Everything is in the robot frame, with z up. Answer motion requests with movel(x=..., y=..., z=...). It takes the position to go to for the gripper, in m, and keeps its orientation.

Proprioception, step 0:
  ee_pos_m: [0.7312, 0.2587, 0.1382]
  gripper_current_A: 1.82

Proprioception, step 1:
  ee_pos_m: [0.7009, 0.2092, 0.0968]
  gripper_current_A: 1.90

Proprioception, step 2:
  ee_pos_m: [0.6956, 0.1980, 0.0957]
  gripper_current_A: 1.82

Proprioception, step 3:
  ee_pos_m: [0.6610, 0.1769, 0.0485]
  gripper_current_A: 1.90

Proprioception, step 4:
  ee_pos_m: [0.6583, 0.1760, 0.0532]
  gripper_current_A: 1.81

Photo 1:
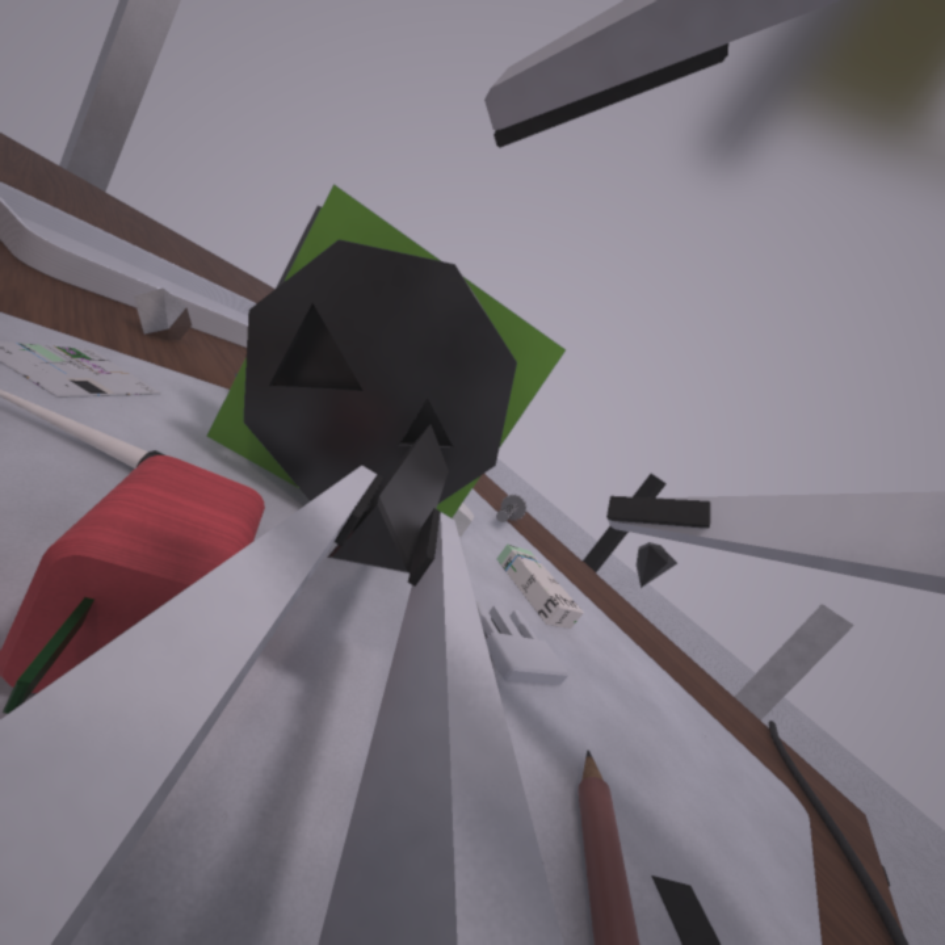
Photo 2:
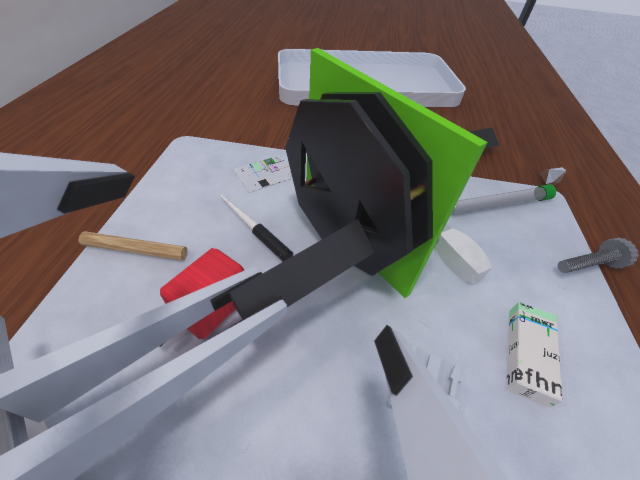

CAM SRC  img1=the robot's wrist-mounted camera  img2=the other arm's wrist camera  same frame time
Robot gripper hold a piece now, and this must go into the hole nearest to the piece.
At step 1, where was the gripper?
[0.7009, 0.2092, 0.0968]
